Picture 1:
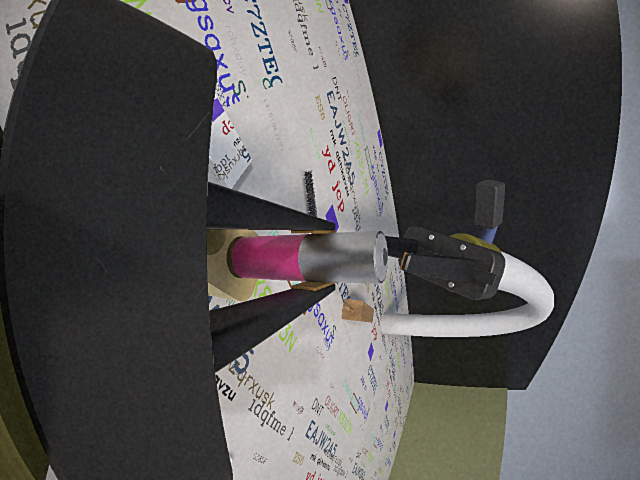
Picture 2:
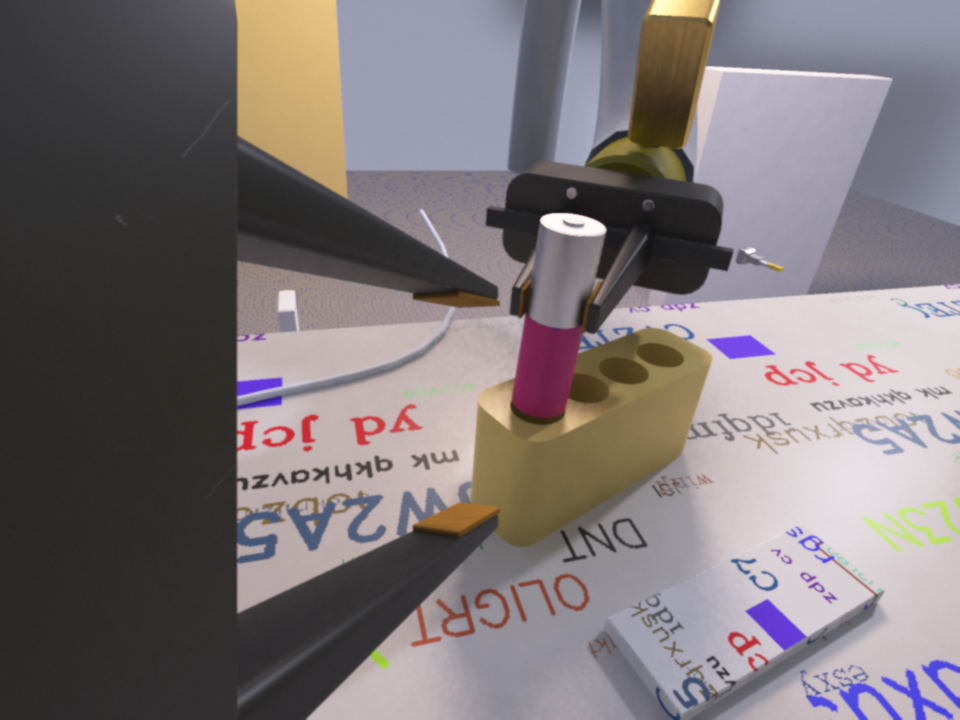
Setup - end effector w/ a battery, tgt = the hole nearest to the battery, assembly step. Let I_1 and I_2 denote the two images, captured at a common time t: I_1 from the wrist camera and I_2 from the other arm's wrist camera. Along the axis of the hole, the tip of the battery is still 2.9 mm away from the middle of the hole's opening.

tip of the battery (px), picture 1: (245, 257)
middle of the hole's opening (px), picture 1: (241, 257)
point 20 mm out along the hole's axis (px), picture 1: (272, 259)
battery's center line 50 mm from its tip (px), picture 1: (336, 257)
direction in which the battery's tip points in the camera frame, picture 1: [-0.90, 0.04, 0.43]
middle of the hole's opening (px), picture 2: (537, 407)
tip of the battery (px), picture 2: (538, 401)
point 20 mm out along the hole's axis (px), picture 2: (544, 363)
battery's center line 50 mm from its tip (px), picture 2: (562, 281)
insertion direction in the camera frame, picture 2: [-0.06, 0.85, 0.52]
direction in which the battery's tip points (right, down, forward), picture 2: [-0.10, 0.84, 0.53]
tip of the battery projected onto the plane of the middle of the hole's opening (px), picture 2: (537, 407)
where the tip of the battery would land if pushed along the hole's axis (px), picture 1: (241, 257)

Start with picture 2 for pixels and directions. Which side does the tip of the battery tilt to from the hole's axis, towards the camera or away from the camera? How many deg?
0 degrees

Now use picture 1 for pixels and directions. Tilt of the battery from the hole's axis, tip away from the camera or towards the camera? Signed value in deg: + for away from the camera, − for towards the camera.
0

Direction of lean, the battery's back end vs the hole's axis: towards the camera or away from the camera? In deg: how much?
0 degrees
